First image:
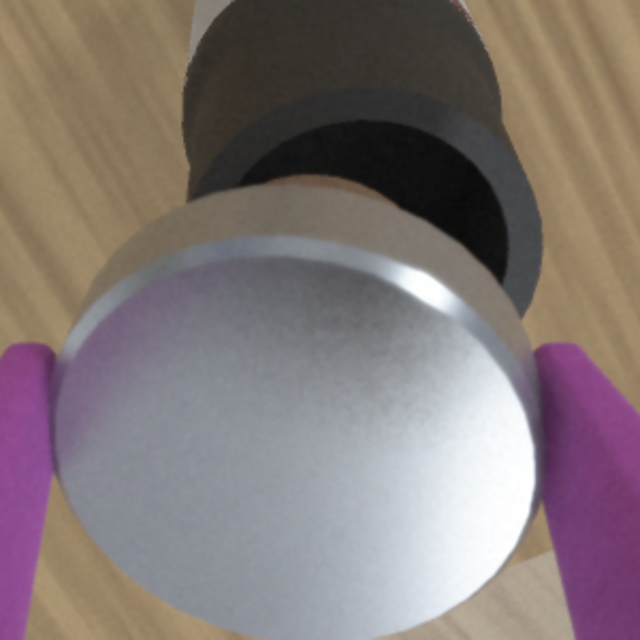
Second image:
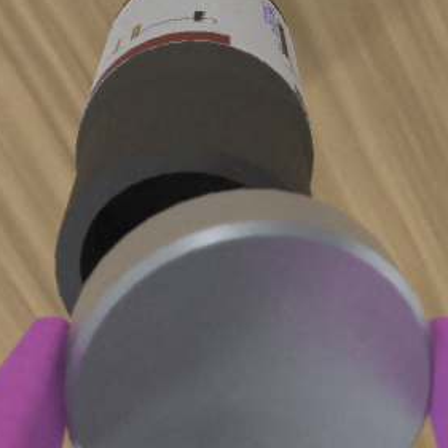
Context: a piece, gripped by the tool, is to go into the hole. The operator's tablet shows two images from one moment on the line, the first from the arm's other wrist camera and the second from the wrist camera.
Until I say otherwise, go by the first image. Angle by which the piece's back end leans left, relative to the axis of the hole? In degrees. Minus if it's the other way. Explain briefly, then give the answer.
Leading end at (316, 277)
20 mm back along its center line: (294, 422)
If it were straight, that would be at (327, 411)
The difference has a component of 34.3 px left
At about 12.91 px/mm, that's 34.3 / 12.91 = 2.7 mm
Its back end leans asin(2.7 / 20) = 8° that way, so its leading end points right
So: 8
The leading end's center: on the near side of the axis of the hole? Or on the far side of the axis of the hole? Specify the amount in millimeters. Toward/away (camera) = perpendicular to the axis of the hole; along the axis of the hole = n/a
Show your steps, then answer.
The first image: leading end at (316, 277), hole at (362, 255)
The second image: leading end at (223, 275), hole at (188, 269)
Let g be the gap along the axis, d the offset away from the first image's camera, and s the offset to the right in the first image
s ≈ -4.4 mm
In the first image it looks 1.5 mm out along the axis: 0.49 g + 0.87 d + 0.03 s = 1.5
In the second image it looks 0.6 mm out along the axis: 0.53 g - 0.83 d + 0.15 s = 0.6
Solving: g = 2.8 mm, d = 0.3 mm
So: 0.3 mm to the far side
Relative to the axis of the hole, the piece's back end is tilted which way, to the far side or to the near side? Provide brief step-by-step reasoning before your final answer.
Leading end at (316, 277)
20 mm back along its center line: (294, 422)
If it were straight, that would be at (327, 411)
The difference has a component of 9.4 px to the far side
At about 11.0 px/mm, that's 9.4 / 11.0 = 0.9 mm
Its back end leans asin(0.9 / 20) = 3° that way, so its leading end points to the near side
So: Far side
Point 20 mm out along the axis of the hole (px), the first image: (381, 380)
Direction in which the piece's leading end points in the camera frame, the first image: [0.13, -0.36, 0.92]
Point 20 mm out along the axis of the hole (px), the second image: (183, 371)
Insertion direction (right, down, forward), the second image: [0.00, -0.34, 0.94]
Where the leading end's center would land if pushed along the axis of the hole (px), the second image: (223, 263)
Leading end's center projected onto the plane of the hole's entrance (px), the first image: (315, 262)
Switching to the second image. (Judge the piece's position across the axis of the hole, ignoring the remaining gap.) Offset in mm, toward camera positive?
0.9 mm
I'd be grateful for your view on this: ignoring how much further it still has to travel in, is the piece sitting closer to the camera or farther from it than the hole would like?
closer
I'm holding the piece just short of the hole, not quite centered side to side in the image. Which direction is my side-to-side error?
Rightward.
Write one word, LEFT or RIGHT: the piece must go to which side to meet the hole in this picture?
LEFT
